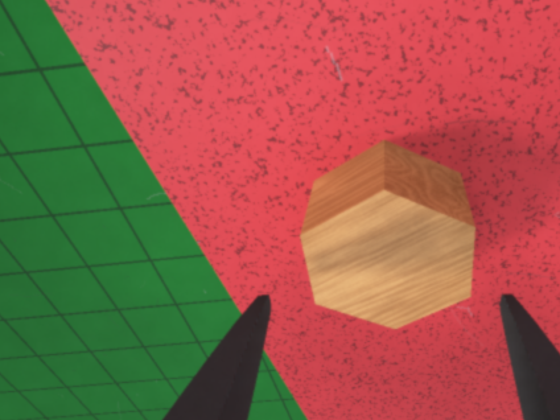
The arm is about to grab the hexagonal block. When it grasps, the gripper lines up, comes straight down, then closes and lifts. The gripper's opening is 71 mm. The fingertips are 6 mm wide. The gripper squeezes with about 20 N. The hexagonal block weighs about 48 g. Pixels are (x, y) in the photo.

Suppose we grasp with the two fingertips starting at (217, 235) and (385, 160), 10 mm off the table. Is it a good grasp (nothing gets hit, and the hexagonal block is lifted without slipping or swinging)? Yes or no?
No
